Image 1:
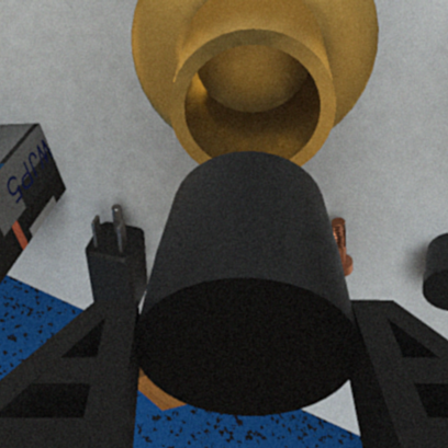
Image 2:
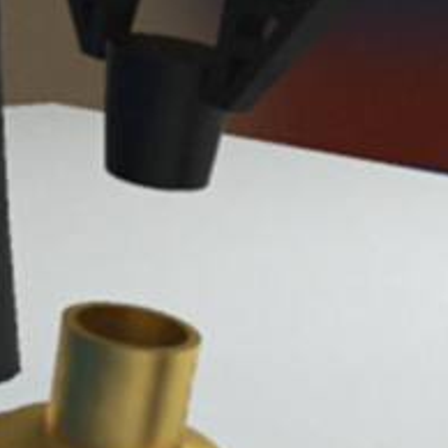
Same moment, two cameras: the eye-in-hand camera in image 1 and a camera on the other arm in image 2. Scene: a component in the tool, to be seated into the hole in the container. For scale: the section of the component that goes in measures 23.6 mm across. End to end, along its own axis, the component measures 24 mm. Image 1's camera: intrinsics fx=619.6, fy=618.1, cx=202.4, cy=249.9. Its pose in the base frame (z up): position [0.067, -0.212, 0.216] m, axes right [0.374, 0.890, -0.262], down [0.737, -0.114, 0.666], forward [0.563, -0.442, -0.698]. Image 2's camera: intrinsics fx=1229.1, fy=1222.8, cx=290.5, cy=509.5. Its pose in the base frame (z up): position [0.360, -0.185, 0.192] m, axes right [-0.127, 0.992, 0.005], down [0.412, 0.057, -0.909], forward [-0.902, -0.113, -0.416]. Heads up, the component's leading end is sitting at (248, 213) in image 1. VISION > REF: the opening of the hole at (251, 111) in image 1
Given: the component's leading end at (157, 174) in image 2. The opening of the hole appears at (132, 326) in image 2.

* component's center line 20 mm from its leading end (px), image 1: (245, 324)
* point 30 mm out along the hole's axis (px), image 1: (250, 206)
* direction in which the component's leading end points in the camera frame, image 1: [0.07, -0.69, 0.72]
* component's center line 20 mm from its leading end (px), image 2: (169, 72)
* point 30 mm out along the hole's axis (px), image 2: (156, 185)
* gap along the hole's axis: 32 mm
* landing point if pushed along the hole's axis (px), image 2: (131, 325)
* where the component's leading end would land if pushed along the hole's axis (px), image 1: (250, 110)

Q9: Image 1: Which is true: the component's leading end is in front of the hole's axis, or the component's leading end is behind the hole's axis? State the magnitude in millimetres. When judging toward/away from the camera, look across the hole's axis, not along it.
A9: 0 mm

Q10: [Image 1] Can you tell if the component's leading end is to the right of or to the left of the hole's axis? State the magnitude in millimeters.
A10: 0 mm

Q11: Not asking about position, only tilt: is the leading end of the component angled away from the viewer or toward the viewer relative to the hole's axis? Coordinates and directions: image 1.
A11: toward
